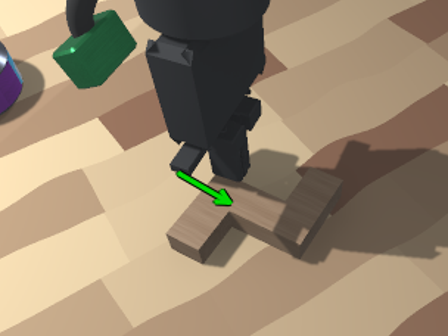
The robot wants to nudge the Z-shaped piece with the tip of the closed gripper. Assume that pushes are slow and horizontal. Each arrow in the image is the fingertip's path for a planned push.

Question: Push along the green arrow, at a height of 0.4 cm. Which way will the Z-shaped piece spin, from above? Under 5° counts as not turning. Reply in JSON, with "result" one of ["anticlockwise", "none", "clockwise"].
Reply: {"result": "none"}
